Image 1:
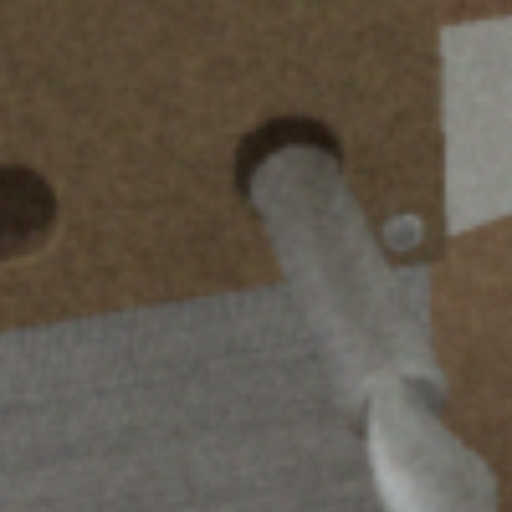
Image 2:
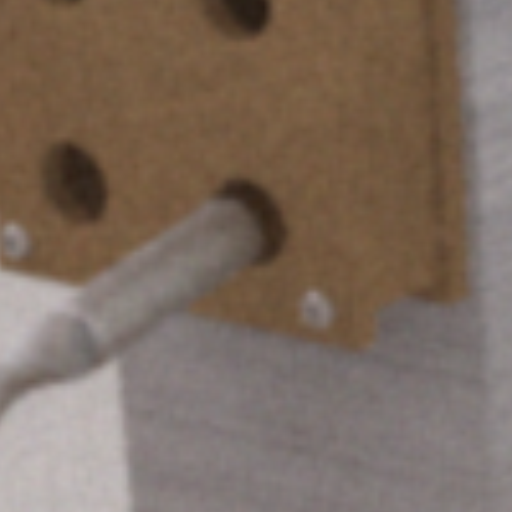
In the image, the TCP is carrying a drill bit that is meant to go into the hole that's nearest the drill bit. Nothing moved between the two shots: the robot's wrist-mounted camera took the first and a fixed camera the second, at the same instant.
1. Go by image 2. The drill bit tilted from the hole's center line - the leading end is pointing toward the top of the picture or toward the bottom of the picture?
up

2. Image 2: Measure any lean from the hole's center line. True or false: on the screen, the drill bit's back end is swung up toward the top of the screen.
False

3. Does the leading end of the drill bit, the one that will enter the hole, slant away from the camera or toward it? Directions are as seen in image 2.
away

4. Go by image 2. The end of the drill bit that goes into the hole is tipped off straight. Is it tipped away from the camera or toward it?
away
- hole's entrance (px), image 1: (290, 168)
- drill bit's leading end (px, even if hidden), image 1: (293, 178)
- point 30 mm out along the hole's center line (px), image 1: (329, 313)
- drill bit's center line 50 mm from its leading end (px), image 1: (432, 478)
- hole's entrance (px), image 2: (248, 225)
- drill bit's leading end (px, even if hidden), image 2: (234, 229)
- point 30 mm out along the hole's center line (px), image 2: (109, 287)
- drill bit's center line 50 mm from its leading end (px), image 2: (32, 369)
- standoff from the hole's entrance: 3 mm
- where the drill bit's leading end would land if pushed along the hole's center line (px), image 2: (247, 223)
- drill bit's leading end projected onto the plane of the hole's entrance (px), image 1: (290, 166)
